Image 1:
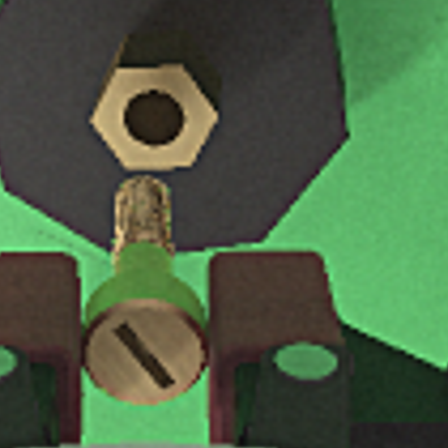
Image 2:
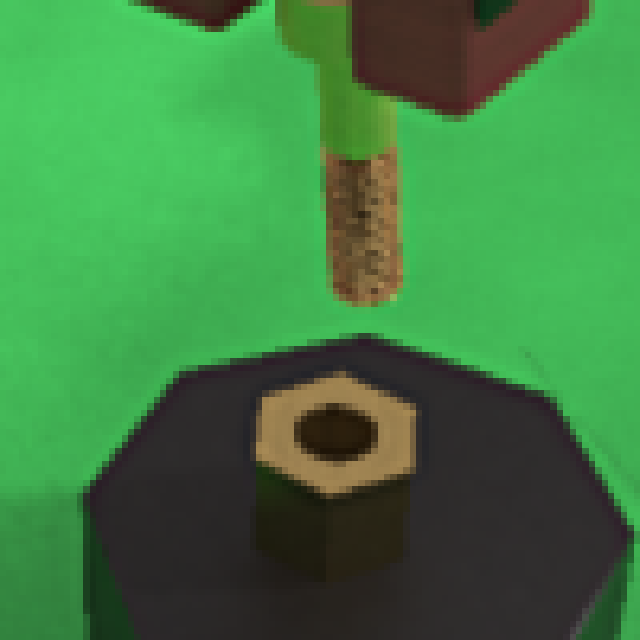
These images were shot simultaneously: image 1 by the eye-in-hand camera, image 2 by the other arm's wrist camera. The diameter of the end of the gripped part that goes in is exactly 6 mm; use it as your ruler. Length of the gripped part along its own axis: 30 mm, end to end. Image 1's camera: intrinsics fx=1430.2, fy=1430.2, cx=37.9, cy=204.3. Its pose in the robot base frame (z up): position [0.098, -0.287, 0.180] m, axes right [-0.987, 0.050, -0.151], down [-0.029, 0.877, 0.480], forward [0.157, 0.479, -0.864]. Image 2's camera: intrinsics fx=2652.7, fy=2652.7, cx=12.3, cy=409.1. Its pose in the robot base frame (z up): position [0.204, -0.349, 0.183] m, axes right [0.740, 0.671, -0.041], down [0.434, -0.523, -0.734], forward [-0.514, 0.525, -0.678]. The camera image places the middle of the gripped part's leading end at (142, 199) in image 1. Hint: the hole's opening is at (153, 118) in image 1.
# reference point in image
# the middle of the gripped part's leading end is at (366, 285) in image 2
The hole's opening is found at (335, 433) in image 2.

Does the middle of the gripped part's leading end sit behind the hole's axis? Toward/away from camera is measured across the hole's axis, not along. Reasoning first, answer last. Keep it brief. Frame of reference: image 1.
Image 1: tip at (142, 199), hole at (153, 118)
Image 2: tip at (366, 285), hole at (335, 433)
Let g be the gap along the axis, d the offset away from image 1's camera, and s the offset to the right in image 1
s ≈ 0.4 mm
In image 1 it looks 8.7 mm out along the axis: 0.43 g + 0.9 d = 8.7
In image 2 it looks 11.9 mm out along the axis: 0.73 g + 0.48 d + 0.48 s = 11.9
Solving: g = 14.1 mm, d = 2.9 mm
Answer: yes

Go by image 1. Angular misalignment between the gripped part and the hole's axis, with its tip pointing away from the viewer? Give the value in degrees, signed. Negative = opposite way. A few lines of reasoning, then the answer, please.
Tip at (142, 199)
30 mm back along its center line: (144, 355)
If it were straight, that would be at (112, 359)
The difference has a component of 9.2 px toward the viewer
At about 9.2 px/mm, that's 9.2 / 9.2 = 1.0 mm
Its back end leans asin(1.0 / 30) = 2° that way, so its tip points away from the viewer
Answer: 2

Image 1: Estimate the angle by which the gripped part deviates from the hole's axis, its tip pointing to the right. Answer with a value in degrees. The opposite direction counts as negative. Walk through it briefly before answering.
Tip at (142, 199)
30 mm back along its center line: (144, 355)
If it were straight, that would be at (112, 359)
The difference has a component of 30.4 px to the right
At about 11.26 px/mm, that's 30.4 / 11.26 = 2.7 mm
Its back end leans asin(2.7 / 30) = 5° that way, so its tip points to the left
Answer: -5
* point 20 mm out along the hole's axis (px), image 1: (138, 201)
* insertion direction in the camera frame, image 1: [0.15, -0.48, 0.86]
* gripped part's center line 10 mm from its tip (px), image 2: (361, 184)
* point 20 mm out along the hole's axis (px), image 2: (346, 246)
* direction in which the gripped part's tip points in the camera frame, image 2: [0.12, 0.76, 0.64]
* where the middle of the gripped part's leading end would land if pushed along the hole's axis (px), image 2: (357, 415)
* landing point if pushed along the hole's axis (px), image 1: (153, 141)
